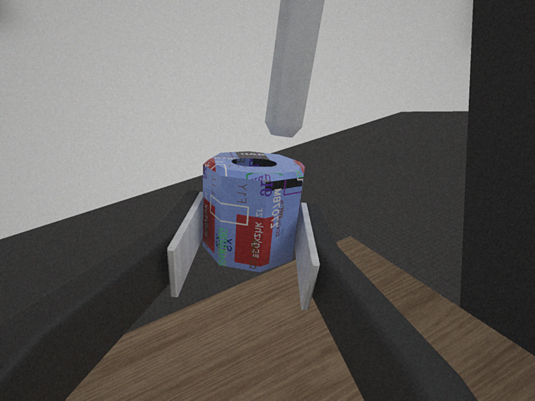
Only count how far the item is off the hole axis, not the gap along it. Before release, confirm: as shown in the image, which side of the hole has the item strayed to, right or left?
Right

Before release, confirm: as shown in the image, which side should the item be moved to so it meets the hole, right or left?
Left

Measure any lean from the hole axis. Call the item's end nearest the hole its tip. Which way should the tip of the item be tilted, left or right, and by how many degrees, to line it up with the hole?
Right, 3.0 degrees
